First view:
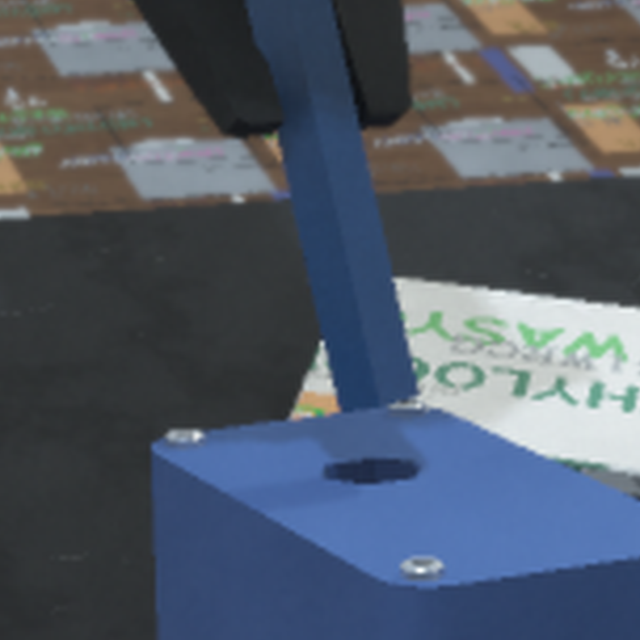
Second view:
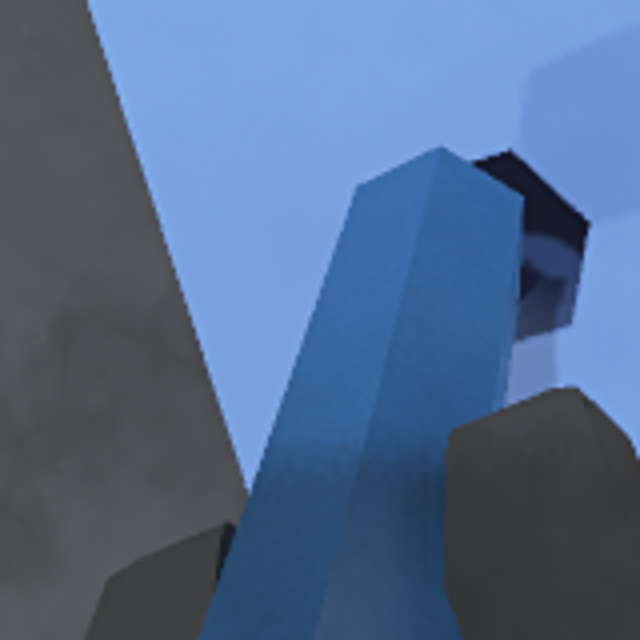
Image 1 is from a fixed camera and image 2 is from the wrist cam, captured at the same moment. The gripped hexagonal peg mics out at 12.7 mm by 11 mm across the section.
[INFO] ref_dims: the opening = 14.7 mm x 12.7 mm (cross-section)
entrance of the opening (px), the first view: x=370, y=470
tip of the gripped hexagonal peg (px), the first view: x=379, y=401
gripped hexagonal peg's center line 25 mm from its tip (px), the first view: x=338, y=223
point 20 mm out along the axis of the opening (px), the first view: x=367, y=329
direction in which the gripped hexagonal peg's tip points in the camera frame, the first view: [0.24, 0.97, 0.08]
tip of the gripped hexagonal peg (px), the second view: x=438, y=237
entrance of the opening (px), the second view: x=492, y=252
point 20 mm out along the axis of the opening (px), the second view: x=413, y=329
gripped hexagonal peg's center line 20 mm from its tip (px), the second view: x=407, y=370
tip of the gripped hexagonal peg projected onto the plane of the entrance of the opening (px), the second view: x=478, y=202
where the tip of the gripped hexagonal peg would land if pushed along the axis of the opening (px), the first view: x=380, y=476

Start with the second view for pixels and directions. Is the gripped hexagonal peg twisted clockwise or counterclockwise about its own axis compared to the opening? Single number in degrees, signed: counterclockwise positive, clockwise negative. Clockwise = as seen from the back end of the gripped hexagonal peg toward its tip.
+7

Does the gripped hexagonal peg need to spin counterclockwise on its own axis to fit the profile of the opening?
no

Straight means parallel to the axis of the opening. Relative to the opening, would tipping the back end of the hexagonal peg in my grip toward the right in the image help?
No

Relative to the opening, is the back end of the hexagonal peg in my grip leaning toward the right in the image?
Yes

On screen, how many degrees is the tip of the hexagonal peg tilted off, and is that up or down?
8°, up

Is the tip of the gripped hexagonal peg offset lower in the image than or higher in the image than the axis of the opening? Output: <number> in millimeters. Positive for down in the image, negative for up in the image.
-3.4

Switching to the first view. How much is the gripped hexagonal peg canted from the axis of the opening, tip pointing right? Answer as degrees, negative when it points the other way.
+11

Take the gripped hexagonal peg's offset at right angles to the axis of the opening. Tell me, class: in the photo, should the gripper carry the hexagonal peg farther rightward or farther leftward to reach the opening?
It should carry it farther leftward.
